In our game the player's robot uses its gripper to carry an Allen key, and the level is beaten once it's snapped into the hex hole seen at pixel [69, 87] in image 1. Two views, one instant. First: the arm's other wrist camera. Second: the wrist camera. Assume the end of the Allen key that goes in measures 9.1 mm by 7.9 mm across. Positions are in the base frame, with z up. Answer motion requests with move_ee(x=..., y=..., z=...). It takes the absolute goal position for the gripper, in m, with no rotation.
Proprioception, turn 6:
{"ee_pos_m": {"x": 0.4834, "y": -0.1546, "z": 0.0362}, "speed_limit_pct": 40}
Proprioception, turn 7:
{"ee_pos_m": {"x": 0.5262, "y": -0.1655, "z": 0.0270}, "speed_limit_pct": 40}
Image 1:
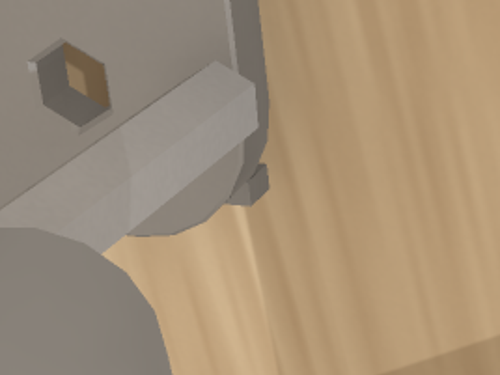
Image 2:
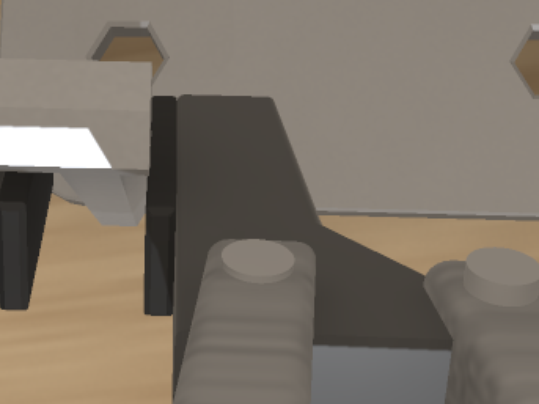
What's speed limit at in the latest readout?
40%
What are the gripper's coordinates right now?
{"x": 0.5262, "y": -0.1655, "z": 0.0270}
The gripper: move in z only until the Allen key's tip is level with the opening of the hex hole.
move_ee(x=0.5262, y=-0.1655, z=0.0252)
